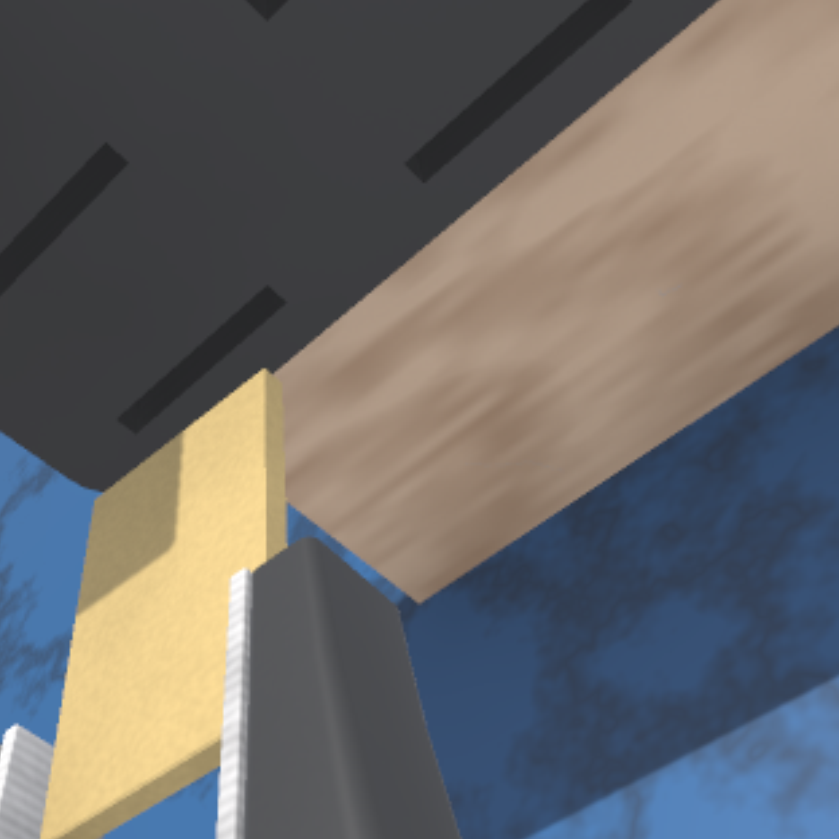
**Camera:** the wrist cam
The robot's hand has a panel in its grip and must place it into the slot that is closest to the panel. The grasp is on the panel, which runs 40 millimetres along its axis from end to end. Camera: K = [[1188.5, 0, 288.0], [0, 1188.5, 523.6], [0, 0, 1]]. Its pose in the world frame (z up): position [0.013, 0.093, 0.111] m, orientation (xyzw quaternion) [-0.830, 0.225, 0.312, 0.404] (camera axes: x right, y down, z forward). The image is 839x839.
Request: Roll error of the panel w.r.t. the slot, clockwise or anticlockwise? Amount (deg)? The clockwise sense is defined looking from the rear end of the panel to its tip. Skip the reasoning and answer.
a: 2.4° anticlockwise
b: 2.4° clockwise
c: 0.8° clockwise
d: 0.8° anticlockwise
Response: b

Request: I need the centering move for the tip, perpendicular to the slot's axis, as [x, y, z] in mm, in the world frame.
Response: [0.0, 0.0, -1.0]

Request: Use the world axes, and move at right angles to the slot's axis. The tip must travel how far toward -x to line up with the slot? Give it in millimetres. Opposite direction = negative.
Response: 0.0

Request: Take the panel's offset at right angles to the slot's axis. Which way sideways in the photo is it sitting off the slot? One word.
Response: left

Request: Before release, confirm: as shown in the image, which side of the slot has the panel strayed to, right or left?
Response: Left

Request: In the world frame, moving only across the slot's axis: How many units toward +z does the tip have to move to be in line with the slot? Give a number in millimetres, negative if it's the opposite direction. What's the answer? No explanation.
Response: -1.0

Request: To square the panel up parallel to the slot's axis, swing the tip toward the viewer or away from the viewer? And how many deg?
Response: 0.0°

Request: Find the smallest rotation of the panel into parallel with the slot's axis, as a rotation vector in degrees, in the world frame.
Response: [0, 0, 0]

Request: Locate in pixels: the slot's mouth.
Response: [198, 363]

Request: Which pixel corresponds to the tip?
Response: [184, 442]

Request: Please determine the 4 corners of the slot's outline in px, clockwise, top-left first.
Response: [115, 419], [267, 284], [287, 302], [135, 434]

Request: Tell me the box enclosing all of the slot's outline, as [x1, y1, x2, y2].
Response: [115, 284, 287, 434]

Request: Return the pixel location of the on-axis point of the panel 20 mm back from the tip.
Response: [174, 588]

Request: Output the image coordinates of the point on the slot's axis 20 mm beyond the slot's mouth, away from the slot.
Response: [190, 482]

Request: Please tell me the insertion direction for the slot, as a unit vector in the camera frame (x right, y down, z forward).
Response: [-0.02, -0.66, 0.75]

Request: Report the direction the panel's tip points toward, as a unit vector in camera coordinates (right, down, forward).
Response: [-0.02, -0.66, 0.75]

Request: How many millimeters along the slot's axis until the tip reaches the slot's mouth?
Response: 14.8 mm

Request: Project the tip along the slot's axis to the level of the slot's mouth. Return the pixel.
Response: [191, 357]

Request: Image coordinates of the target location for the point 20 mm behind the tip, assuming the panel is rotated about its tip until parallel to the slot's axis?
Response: [174, 588]
